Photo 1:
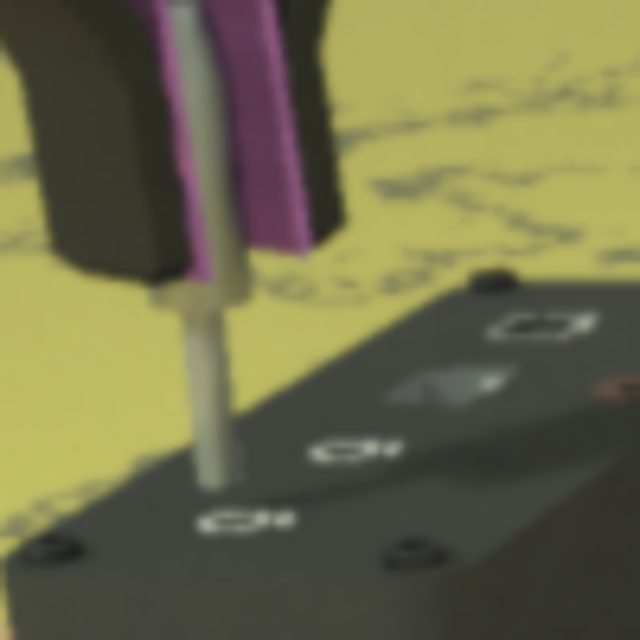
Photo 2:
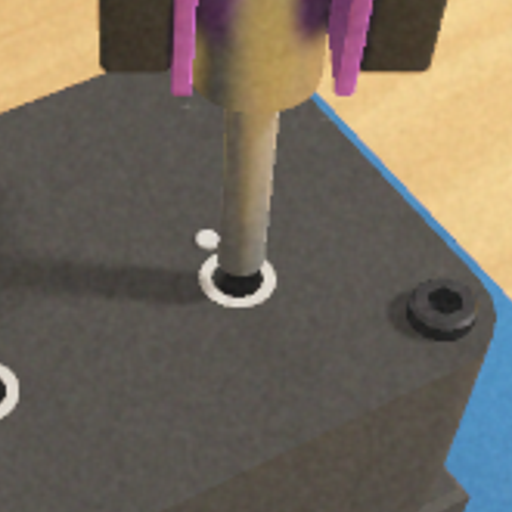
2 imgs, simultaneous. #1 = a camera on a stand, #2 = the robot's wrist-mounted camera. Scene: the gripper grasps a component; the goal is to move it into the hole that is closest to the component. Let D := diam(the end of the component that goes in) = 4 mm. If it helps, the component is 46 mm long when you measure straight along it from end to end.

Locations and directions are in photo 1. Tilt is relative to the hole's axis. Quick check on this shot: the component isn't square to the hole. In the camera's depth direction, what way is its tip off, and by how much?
Away from the camera, 1.9°
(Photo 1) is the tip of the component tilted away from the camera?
yes
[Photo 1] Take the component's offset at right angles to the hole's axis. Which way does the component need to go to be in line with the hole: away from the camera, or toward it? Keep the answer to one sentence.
It needs to go toward the camera.
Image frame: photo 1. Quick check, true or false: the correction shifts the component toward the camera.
True
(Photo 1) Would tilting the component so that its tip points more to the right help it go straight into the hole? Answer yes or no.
yes
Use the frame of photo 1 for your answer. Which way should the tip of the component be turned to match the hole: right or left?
Right
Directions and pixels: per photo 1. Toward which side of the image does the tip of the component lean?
Left
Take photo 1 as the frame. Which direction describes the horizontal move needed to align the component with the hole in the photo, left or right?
Right
